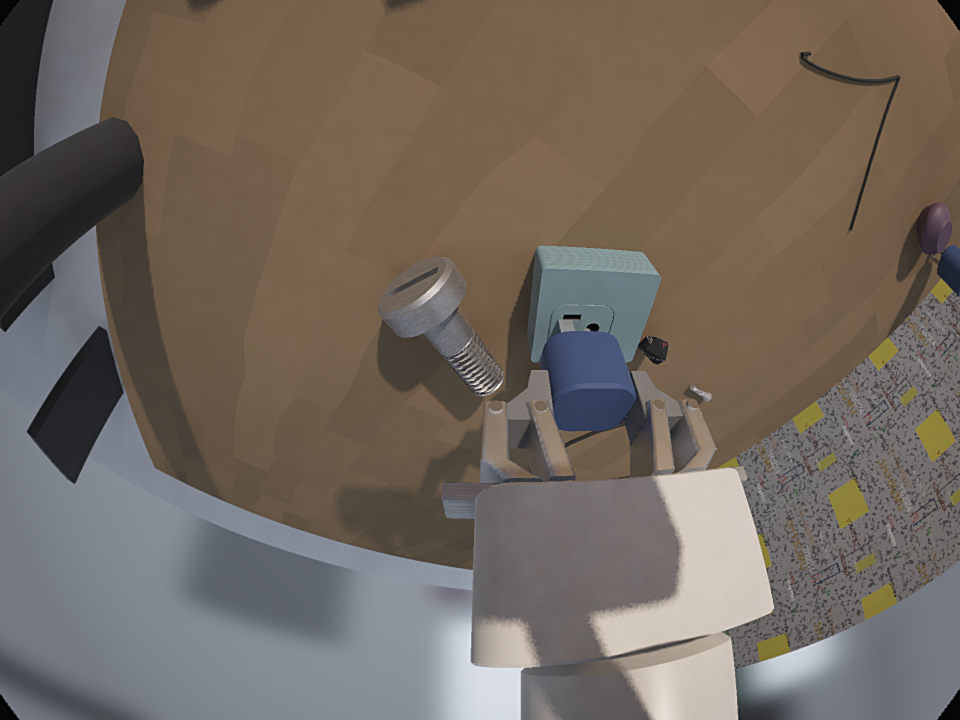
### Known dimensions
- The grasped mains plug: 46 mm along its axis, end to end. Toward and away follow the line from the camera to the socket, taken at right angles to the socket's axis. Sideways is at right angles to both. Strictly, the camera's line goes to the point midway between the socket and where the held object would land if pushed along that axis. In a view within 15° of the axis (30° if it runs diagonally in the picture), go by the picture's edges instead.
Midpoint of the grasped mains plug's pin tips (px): (573, 331)
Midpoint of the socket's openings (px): (580, 328)
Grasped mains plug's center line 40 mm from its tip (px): (589, 399)
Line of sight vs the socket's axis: 42°
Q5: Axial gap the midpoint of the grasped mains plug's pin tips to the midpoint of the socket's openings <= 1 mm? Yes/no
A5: Yes
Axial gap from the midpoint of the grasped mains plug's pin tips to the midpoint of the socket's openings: 0.4 mm
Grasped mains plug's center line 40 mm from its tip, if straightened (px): (592, 398)
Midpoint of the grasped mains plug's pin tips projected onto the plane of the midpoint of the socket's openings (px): (573, 330)
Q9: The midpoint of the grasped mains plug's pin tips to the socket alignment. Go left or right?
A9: Right
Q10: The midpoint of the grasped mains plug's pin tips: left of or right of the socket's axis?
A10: Left
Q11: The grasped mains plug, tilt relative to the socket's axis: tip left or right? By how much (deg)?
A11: Right, 1°
